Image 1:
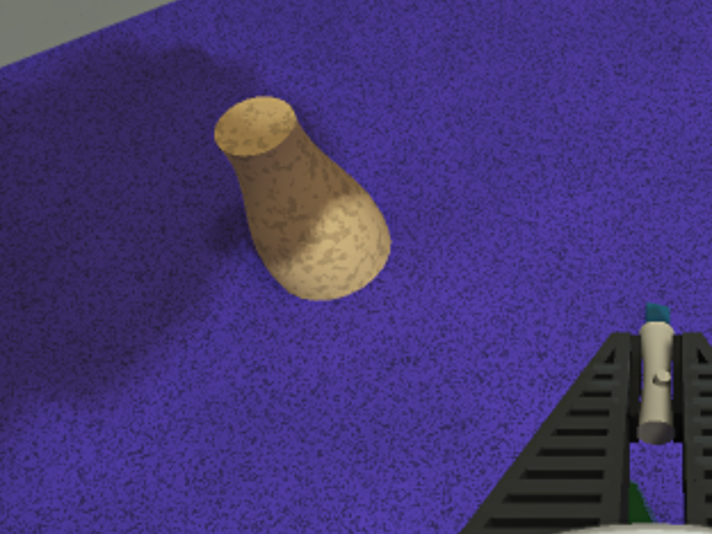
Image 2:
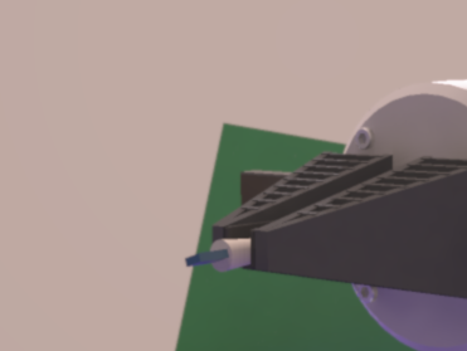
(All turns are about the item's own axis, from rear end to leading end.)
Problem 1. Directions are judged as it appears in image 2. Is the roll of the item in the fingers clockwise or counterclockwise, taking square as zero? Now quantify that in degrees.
18° counterclockwise

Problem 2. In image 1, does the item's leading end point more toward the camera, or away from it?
away

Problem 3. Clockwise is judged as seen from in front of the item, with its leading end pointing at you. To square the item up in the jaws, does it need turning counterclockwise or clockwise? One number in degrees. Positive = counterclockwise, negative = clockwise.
-18

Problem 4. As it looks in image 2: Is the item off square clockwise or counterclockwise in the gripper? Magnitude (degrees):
18° counterclockwise
